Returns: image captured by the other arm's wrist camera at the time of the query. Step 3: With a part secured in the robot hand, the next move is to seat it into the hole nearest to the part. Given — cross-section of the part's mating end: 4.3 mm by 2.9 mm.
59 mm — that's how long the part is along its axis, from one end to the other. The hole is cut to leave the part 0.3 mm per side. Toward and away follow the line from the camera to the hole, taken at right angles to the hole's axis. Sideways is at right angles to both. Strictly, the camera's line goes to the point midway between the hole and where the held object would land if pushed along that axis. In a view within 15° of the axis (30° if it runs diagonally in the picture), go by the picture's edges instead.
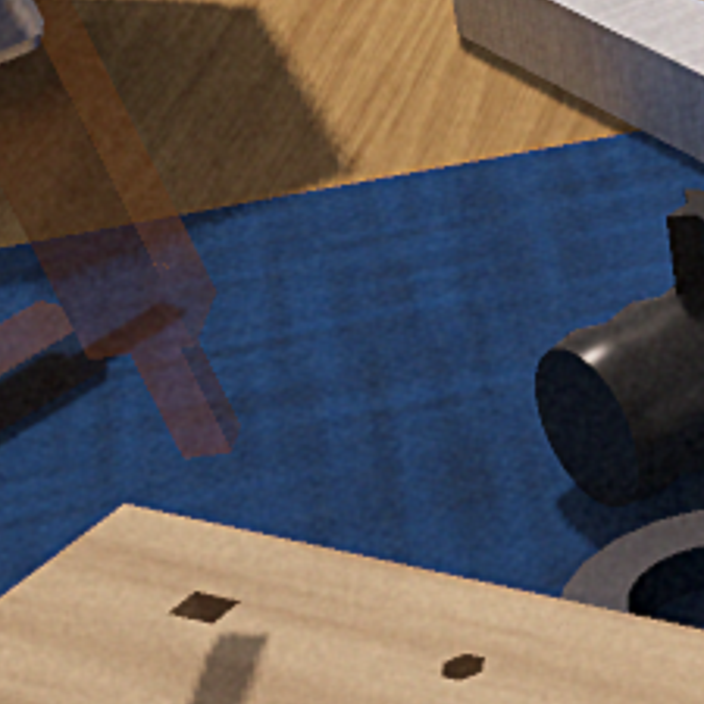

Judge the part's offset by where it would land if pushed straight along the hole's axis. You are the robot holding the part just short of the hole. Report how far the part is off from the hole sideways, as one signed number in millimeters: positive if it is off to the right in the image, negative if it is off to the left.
+3.2 mm

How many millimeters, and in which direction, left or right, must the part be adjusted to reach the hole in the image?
3.2 mm, left

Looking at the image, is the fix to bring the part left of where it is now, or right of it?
The fix is to bring it left.

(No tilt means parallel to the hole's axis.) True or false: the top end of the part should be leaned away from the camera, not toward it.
True

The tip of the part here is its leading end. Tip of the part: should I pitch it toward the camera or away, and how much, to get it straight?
Toward, 11°

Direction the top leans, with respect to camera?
Toward the camera.

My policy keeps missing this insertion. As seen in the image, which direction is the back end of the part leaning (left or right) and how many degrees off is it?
Left, 11 degrees

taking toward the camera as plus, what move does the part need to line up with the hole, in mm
+2.3 mm

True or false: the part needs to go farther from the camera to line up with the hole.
False

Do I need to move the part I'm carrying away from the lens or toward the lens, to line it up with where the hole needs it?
I need to move it toward the lens.

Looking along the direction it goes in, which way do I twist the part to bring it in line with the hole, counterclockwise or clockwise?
Twist it 21° clockwise.
